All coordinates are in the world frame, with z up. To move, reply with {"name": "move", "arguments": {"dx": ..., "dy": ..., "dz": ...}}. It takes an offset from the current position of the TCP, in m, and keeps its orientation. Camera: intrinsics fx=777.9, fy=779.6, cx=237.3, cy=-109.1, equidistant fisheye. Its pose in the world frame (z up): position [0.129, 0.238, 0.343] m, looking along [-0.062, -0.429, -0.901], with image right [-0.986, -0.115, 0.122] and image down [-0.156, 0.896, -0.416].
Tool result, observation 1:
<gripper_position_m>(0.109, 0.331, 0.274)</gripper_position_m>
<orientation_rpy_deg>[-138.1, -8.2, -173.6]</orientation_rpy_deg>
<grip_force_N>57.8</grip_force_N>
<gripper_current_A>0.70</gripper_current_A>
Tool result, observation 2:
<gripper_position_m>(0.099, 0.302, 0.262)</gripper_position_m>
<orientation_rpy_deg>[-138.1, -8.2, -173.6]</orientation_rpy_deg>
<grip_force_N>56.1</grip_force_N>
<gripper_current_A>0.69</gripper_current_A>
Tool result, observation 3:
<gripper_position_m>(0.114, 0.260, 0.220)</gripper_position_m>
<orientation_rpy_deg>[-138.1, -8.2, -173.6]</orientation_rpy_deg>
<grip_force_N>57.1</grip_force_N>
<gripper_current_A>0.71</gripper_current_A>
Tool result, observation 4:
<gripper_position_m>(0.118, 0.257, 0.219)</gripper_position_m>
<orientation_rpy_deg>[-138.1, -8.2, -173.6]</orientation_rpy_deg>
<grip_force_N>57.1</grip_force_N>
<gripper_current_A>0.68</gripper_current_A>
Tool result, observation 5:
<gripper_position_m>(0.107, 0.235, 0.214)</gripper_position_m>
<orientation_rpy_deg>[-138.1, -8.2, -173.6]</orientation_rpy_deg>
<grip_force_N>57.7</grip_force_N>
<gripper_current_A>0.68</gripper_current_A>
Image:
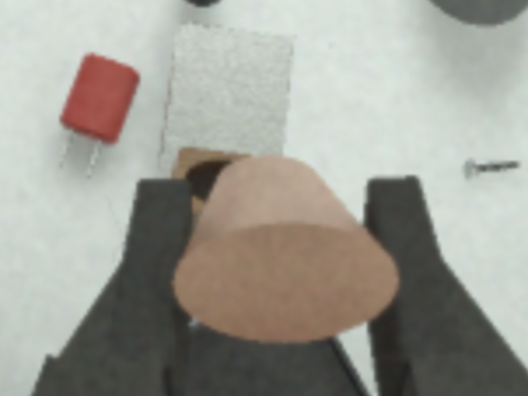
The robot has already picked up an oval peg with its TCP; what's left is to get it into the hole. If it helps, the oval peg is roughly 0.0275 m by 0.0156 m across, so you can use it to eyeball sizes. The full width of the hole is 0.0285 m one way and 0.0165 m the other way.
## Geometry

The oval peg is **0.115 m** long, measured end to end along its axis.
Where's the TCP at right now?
(0.107, 0.235, 0.214)
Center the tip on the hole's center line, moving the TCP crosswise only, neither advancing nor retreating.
{"name": "move", "arguments": {"dx": 0.005, "dy": -0.003, "dz": 0.000}}
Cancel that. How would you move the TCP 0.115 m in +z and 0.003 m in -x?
{"name": "move", "arguments": {"dx": -0.003, "dy": 0.000, "dz": 0.115}}
